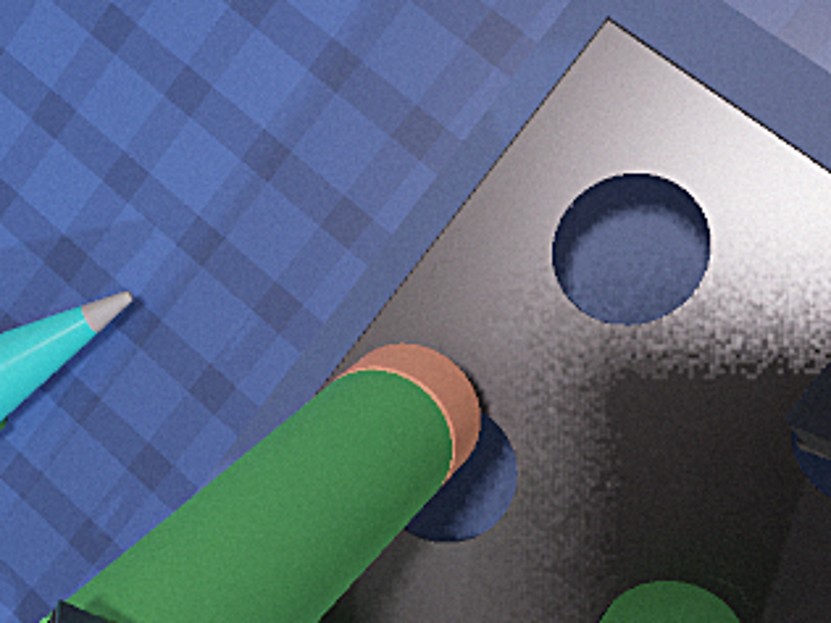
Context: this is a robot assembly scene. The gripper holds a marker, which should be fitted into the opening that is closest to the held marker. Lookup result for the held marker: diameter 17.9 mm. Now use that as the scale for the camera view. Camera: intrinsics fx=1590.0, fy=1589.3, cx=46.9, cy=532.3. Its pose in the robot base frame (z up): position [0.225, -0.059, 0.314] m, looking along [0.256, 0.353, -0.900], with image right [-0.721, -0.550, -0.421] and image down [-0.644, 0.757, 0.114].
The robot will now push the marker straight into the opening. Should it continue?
No. Tilt the marker's back end 8 deg to the right and 17 deg toward the top of the picture, pivoting on its leading end. Shift the marker 2.1 mm to the right and 8.6 mm toward the bottom of the picture. Then push it straight in.

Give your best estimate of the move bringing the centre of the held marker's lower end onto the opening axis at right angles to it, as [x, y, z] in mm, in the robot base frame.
[-6.9, 5.5, 0.0]

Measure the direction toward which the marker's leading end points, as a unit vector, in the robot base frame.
[0.07, -0.32, -0.95]

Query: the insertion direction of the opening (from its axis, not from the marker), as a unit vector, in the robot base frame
[0.00, 0.00, -1.00]

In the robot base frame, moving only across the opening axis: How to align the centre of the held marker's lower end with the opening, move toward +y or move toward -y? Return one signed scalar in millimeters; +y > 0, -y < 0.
5.5
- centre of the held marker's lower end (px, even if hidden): (411, 410)
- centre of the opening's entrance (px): (444, 473)
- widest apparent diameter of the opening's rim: 143 px
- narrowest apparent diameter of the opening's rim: 140 px
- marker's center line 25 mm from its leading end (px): (333, 484)
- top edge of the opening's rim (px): (446, 402)
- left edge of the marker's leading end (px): (351, 406)
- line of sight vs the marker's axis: 28 deg
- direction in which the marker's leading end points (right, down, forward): [0.53, -0.39, 0.76]

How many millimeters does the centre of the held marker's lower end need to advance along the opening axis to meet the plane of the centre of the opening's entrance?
Hard to tell when looking along the axis: probably 8 to 30 mm. A side view would help.
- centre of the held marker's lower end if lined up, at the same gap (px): (427, 480)
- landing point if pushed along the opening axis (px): (430, 406)
